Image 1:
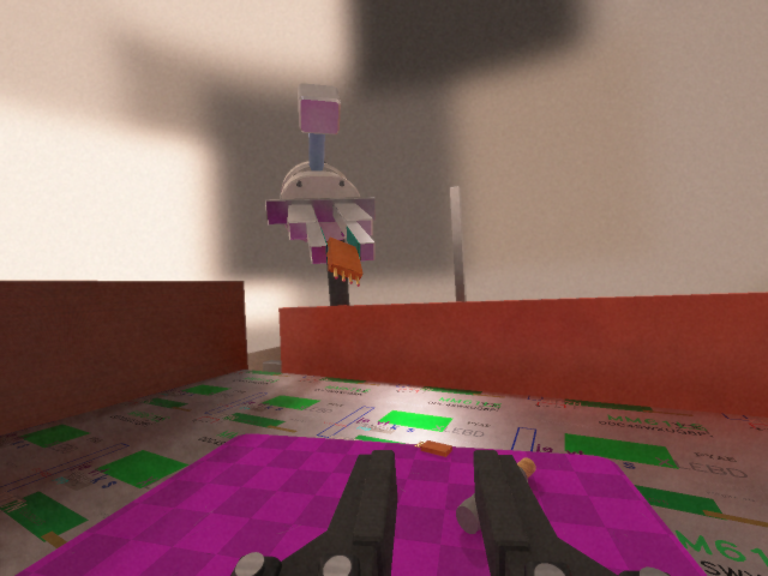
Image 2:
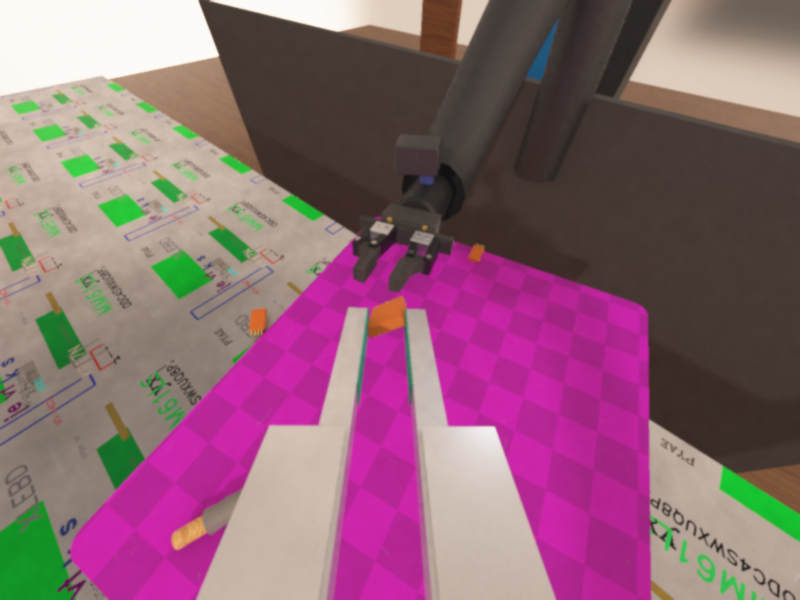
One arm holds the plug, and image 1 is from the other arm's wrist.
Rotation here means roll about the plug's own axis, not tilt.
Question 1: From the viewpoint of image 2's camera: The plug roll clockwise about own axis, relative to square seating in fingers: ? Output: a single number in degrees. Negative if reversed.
-25
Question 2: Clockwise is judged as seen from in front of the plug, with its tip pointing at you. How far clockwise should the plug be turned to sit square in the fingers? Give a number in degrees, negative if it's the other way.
-25
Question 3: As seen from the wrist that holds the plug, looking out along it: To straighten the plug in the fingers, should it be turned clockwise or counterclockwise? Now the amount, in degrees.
Clockwise, 25 degrees
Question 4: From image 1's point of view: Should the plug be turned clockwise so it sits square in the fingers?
No
